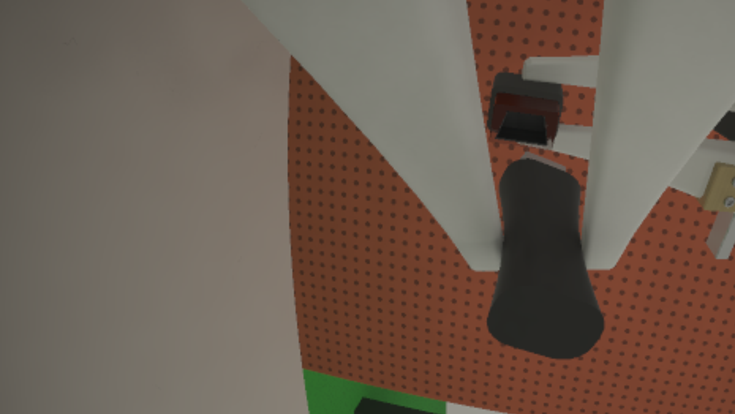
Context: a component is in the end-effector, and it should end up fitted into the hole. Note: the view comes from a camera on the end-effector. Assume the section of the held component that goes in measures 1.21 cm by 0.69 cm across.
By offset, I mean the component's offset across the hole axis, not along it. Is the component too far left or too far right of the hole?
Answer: right

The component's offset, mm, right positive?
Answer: 3.7 mm

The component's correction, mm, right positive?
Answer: -3.7 mm

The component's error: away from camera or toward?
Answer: Toward the camera.

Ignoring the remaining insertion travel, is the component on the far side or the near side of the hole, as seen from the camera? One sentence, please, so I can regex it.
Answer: It is on the near side.

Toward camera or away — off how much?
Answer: 2.6 mm toward the camera.

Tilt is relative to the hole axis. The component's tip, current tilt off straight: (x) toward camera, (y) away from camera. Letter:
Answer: y

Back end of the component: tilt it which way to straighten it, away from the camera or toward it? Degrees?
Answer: Away from the camera, 2°

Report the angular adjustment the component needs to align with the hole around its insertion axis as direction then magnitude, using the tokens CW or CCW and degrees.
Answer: CCW 15
